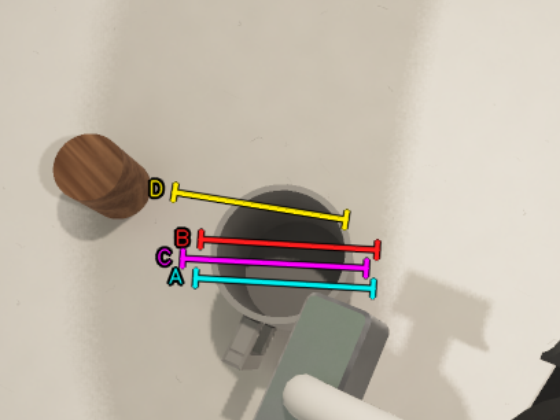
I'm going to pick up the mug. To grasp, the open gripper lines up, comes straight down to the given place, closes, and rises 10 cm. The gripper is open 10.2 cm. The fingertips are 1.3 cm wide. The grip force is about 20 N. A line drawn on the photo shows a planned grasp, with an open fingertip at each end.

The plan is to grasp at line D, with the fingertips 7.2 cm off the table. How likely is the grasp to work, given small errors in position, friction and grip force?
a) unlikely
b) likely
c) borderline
a
